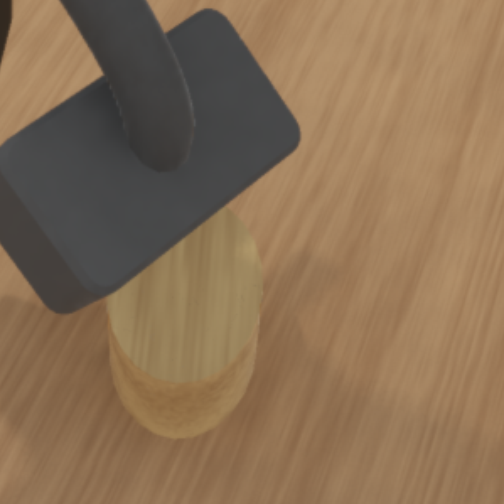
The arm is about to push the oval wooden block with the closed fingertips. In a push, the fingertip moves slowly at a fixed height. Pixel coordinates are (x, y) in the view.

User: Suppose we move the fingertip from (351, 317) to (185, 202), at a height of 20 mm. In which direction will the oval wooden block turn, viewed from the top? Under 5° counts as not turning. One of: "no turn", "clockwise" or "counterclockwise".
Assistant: counterclockwise
